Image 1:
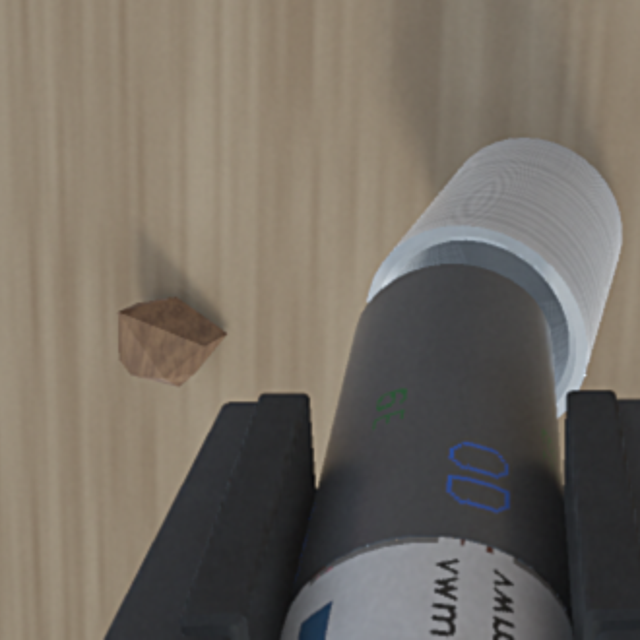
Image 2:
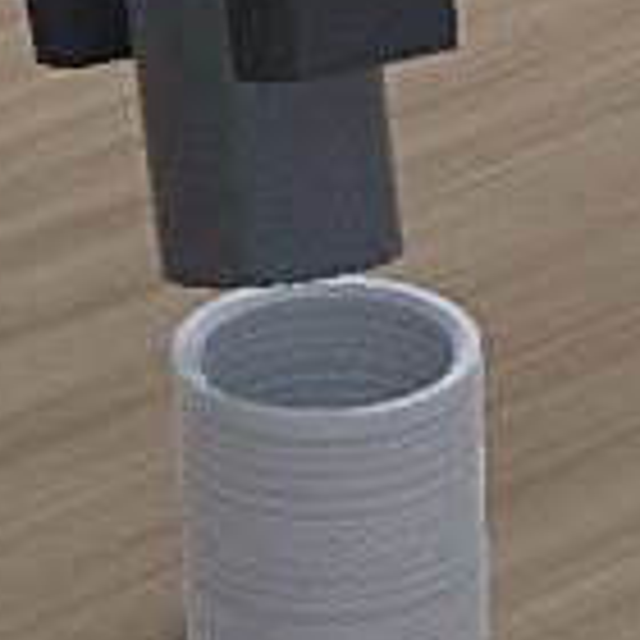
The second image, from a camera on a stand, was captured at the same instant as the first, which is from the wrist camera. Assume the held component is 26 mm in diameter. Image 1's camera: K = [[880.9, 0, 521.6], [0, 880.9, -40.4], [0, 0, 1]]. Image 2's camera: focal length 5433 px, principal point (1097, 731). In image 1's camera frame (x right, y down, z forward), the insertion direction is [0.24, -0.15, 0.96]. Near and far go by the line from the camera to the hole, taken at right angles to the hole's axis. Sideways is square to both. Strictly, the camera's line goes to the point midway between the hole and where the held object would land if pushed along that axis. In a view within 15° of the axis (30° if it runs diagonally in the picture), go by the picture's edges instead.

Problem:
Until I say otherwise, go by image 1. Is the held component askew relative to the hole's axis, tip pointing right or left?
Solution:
Left
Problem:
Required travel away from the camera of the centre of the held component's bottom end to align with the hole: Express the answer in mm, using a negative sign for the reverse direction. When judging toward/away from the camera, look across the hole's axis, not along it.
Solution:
4.8
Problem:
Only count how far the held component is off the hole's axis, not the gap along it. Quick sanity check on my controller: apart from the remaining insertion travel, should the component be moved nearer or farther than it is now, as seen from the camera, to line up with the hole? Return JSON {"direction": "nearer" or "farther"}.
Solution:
{"direction": "farther"}
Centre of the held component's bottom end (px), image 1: (453, 347)
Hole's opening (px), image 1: (473, 335)
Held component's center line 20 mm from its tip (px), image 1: (442, 475)
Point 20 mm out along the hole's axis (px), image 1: (425, 425)
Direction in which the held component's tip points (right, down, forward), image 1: [-0.02, -0.28, 0.96]
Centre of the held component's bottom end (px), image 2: (283, 266)
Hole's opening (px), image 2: (326, 345)
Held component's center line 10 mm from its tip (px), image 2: (272, 173)
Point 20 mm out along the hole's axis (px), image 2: (319, 177)
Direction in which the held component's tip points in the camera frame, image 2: [0.08, 0.96, 0.27]
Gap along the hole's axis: 11.1 mm
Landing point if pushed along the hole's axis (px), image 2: (287, 358)
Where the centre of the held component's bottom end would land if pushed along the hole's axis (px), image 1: (477, 303)
